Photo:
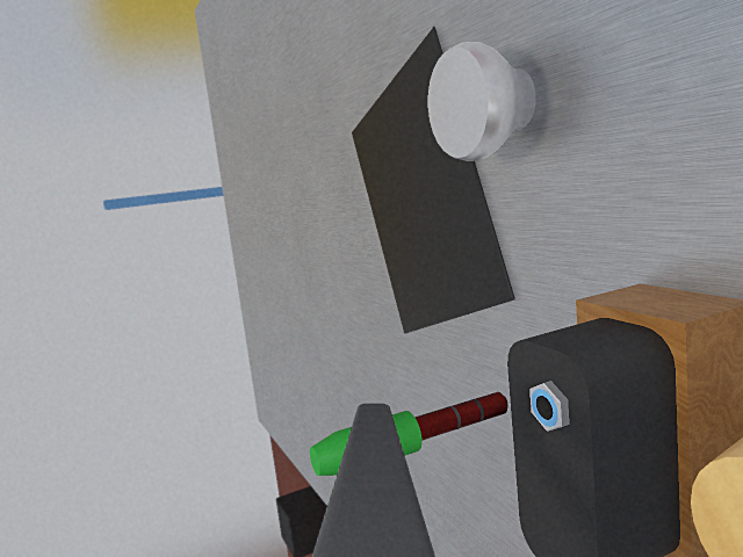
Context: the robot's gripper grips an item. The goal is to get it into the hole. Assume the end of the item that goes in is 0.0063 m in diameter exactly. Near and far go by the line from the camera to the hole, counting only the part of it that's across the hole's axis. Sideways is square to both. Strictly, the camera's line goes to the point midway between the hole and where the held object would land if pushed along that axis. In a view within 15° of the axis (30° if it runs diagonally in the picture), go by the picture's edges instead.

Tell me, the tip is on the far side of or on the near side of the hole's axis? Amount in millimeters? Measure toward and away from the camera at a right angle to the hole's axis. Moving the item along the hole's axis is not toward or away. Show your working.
Tip at [503, 402], hole at [544, 407]
Gap along the axis ≈ 8.9 mm
Pushed straight in, it lands at [527, 393]
Its miss has a component of 10.3 px to the far side
Scale that way ≈ 2.07 px/mm
Offset = 10.3 / 2.07 = 5.0 mm
Answer: 5.0 mm to the far side

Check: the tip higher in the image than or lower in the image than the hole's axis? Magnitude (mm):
5.0 mm higher

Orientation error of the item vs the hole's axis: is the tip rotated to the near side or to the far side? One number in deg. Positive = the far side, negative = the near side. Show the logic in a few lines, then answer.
If it were straight, the item would be seen about 57° from end-on
It's seen about 57° from end-on
Its rear end leans 57 - 57 = 0°
Answer: 0

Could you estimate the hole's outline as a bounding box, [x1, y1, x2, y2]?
[536, 395, 553, 419]

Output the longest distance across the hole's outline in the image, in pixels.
26

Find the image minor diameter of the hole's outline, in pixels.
15

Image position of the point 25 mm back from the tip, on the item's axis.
[427, 425]

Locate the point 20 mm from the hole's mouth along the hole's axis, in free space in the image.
[486, 427]

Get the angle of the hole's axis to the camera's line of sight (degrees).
54

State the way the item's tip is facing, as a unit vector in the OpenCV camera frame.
[0.90, -0.15, 0.42]
